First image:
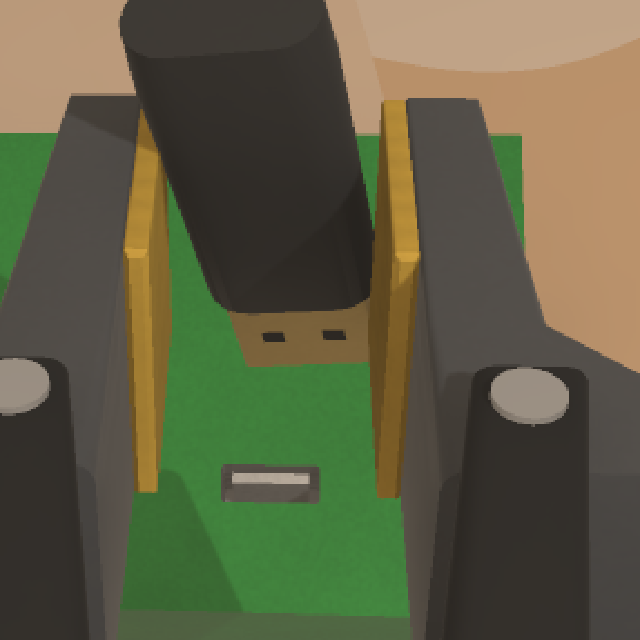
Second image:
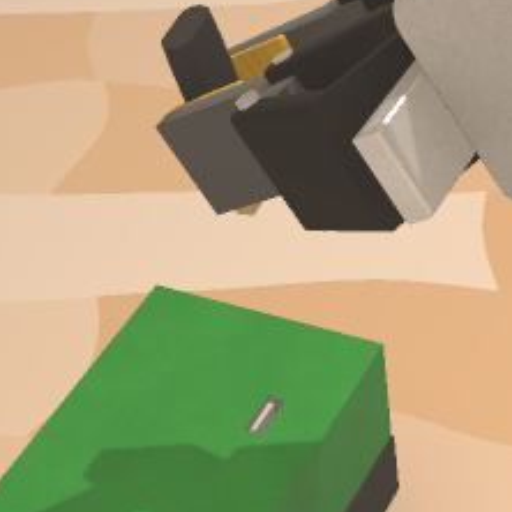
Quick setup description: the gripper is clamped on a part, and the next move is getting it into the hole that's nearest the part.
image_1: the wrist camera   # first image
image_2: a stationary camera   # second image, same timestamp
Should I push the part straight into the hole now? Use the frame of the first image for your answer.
No. Tilt the part's top 7° right and 9° down in the image, pivoting on its tip. Move the part 5.4 mm left and 3.1 mm up in the image. Then slide it straight in.
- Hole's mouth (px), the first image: [270, 484]
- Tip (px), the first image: [313, 343]
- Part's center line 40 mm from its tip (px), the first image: [239, 81]
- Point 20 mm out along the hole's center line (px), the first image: [265, 440]
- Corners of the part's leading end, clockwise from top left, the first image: [248, 324], [379, 319], [379, 363], [246, 368]
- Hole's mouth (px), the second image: [265, 415]
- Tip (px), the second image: [257, 196]
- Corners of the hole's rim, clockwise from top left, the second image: [267, 395], [285, 400], [262, 435], [243, 430]
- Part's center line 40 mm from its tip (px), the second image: [197, 55]
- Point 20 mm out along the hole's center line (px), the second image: [255, 353]
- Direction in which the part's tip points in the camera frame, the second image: [0.26, 0.73, 0.64]
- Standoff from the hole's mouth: 63.1 mm
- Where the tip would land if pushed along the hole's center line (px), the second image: [286, 402]
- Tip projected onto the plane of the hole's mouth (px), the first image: [313, 507]
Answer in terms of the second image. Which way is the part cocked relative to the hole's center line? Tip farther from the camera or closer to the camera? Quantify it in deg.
Farther, 1°
